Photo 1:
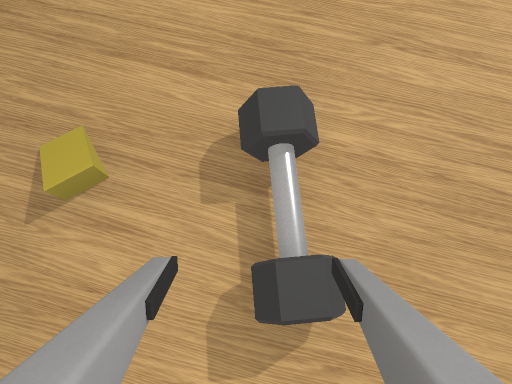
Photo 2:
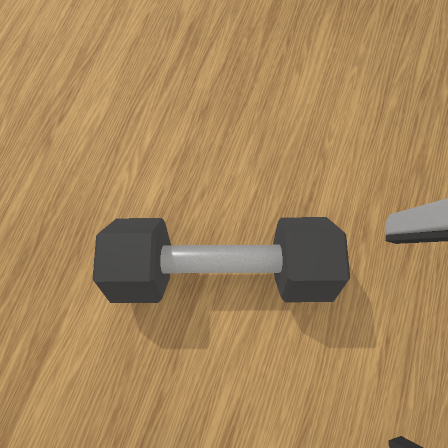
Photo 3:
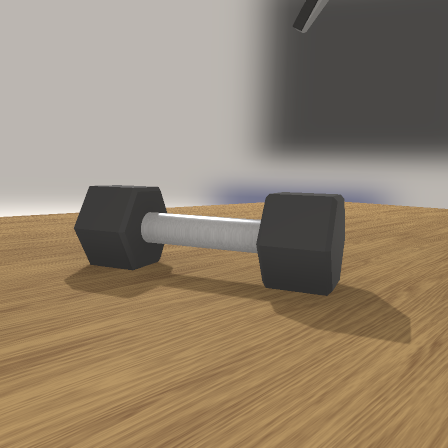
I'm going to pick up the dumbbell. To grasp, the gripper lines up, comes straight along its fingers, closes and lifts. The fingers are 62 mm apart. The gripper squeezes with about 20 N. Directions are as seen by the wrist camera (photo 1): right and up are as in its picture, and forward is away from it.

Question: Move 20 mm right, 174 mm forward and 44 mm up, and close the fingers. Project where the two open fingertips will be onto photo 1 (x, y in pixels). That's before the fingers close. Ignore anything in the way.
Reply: (244, 176) and (309, 176)

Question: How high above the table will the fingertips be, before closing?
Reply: 16 mm

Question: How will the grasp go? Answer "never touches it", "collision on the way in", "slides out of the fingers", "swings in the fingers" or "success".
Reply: swings in the fingers

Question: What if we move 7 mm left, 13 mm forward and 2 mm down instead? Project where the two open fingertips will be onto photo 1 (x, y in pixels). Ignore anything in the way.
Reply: (169, 262) and (308, 263)

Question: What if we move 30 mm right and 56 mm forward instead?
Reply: (252, 241) and (359, 242)

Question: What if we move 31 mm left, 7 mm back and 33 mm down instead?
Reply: (93, 354) and (255, 356)

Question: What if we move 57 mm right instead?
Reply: (319, 263) and (472, 264)

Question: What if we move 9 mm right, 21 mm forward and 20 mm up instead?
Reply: (208, 210) and (340, 211)

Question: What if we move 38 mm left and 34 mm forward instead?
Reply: (118, 248) and (240, 249)

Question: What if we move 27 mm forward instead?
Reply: (191, 251) and (318, 252)

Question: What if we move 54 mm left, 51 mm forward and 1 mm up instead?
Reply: (104, 240) and (214, 241)
